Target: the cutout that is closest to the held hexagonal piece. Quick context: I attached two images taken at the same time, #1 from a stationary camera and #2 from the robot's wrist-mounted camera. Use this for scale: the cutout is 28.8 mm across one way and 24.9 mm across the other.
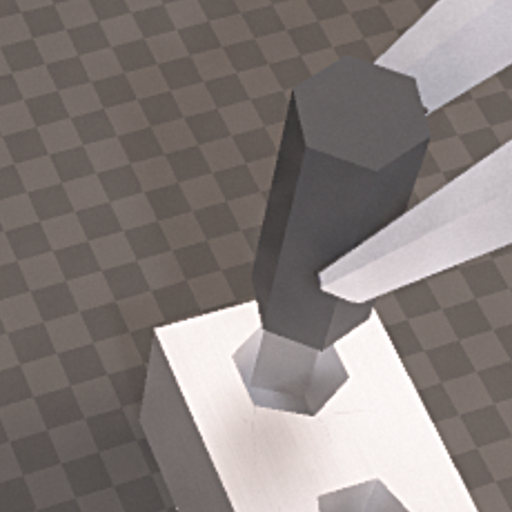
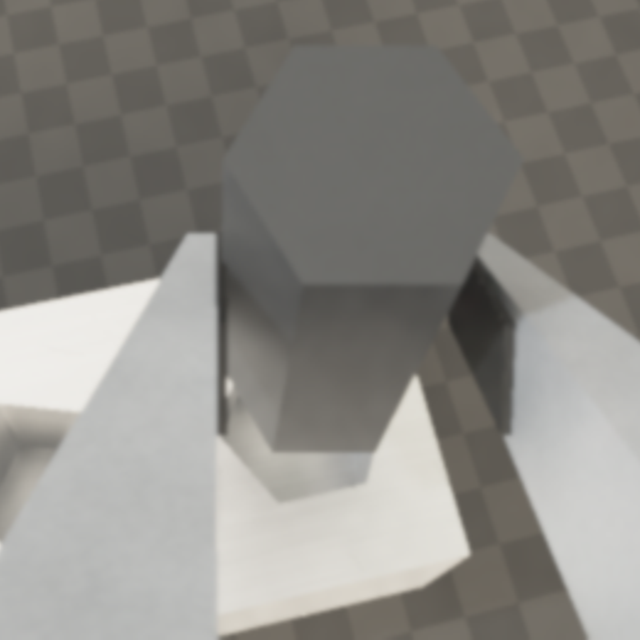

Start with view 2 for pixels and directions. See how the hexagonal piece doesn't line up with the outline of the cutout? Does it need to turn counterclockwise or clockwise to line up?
counterclockwise
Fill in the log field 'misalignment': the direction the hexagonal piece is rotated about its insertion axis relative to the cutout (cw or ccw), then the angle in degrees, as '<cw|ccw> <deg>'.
cw 12
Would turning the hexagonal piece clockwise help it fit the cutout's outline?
No.
